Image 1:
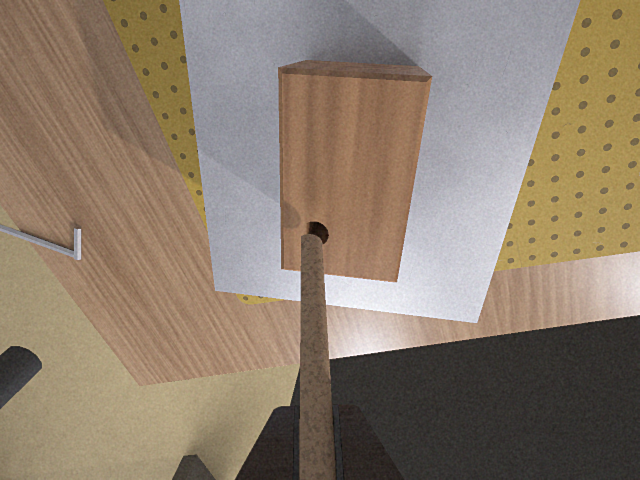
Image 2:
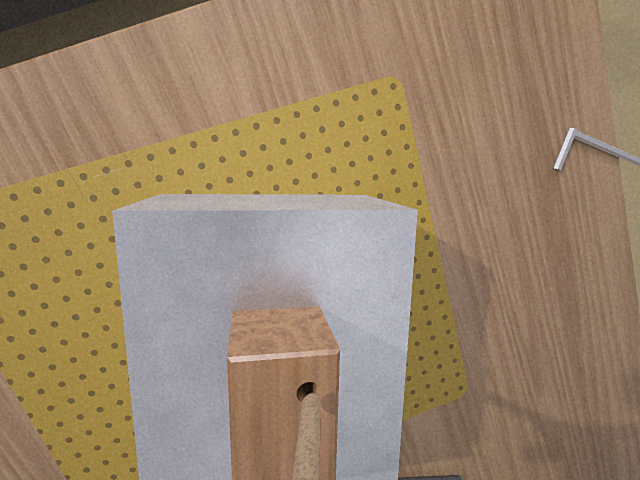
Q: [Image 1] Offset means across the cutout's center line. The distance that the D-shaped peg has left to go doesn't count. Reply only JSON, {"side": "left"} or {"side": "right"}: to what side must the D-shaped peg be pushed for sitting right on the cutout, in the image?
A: {"side": "right"}
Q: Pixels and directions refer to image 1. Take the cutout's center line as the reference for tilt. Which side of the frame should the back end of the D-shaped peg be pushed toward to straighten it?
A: Left
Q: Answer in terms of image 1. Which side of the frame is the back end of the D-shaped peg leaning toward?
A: Right
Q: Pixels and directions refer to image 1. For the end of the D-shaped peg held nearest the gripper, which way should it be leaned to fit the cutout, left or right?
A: left
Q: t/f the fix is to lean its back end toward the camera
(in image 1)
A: true
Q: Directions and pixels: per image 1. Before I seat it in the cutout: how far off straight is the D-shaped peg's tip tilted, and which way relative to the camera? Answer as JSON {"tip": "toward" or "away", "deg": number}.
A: {"tip": "toward", "deg": 9}
